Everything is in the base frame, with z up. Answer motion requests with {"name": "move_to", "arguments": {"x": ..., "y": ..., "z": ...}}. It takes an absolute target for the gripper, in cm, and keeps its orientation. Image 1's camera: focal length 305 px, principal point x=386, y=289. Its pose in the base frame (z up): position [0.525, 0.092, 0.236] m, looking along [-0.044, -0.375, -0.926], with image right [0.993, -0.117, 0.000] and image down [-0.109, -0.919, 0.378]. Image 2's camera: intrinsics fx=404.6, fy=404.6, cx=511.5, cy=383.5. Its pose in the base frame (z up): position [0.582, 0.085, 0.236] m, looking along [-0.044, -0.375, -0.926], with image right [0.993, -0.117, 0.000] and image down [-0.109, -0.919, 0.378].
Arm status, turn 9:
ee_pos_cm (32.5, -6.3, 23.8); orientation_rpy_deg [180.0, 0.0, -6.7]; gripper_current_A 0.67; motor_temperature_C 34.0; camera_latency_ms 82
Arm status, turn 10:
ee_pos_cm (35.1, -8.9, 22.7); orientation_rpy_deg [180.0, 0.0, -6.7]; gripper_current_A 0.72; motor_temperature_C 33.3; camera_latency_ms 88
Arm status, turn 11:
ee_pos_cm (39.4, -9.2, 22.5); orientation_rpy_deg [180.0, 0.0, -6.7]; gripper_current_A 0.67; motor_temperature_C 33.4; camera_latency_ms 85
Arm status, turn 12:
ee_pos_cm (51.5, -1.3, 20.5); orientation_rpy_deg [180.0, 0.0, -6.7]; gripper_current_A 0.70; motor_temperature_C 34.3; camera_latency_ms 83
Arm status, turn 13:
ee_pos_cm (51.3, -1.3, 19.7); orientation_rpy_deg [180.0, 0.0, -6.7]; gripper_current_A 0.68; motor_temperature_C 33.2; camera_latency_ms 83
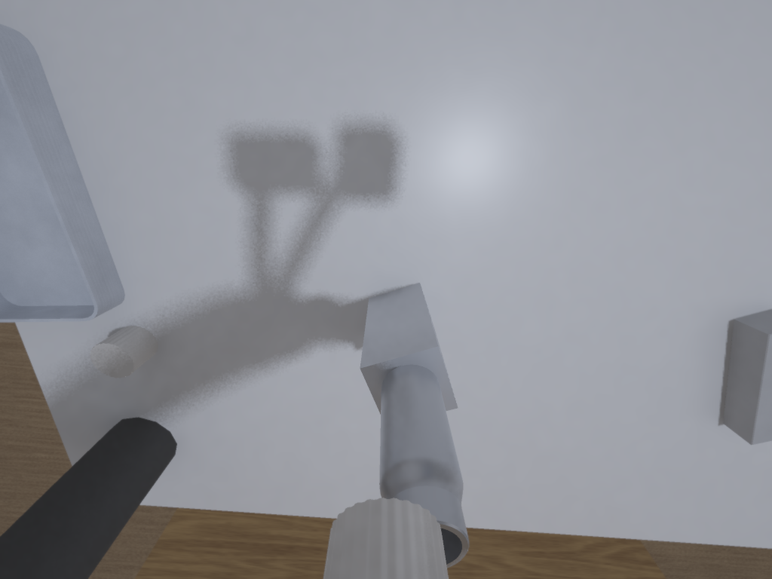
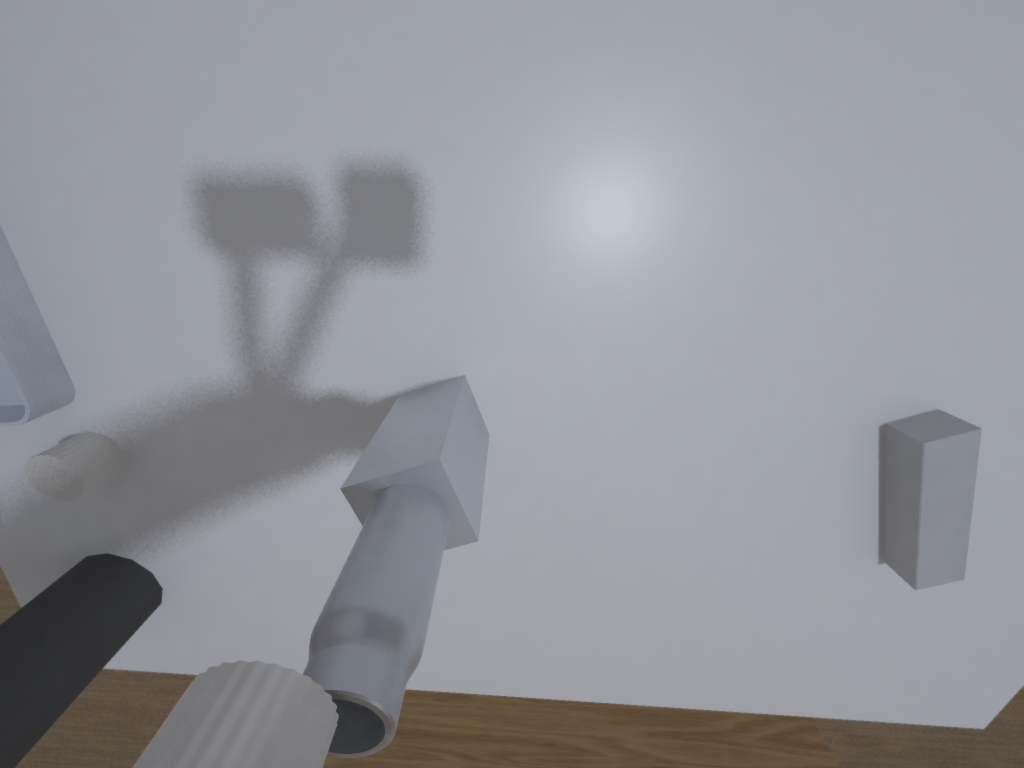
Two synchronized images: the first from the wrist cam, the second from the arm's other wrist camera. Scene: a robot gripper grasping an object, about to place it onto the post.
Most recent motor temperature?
33.2 C

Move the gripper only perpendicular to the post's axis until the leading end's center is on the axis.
{"name": "move_to", "arguments": {"x": 52.5, "y": -2.8, "z": 19.7}}

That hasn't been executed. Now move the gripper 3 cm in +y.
{"name": "move_to", "arguments": {"x": 51.3, "y": 1.7, "z": 19.7}}

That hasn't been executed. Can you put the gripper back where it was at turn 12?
{"name": "move_to", "arguments": {"x": 51.5, "y": -1.3, "z": 20.5}}
